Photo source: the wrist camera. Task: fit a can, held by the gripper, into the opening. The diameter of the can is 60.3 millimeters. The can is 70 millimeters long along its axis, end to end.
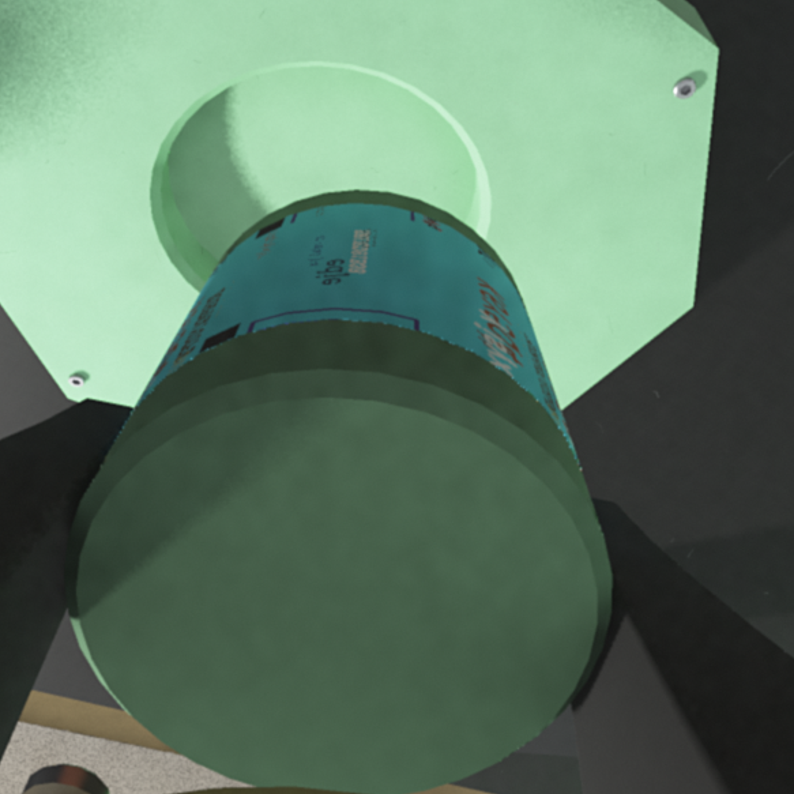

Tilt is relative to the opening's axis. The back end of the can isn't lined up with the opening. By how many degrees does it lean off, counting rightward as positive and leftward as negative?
-3°
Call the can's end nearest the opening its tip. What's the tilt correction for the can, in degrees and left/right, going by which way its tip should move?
3° left
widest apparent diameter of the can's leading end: 309 px
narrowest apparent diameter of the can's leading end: 278 px
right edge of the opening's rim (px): (480, 224)
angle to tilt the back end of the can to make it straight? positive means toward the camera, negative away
-21°
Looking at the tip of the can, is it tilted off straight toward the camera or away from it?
Away
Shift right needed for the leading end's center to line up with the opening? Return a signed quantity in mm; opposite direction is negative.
-8.6
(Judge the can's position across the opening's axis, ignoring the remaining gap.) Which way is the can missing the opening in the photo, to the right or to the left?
It's missing it to the right.
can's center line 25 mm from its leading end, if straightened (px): (363, 461)
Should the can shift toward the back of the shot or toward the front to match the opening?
Toward the back
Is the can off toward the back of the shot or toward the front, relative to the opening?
Toward the front
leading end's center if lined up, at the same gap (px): (315, 356)
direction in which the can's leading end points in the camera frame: [0.02, -0.44, 0.90]
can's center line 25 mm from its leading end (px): (356, 418)
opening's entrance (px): (322, 219)
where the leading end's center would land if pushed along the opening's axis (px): (362, 212)
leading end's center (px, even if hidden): (362, 349)
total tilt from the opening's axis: 21°
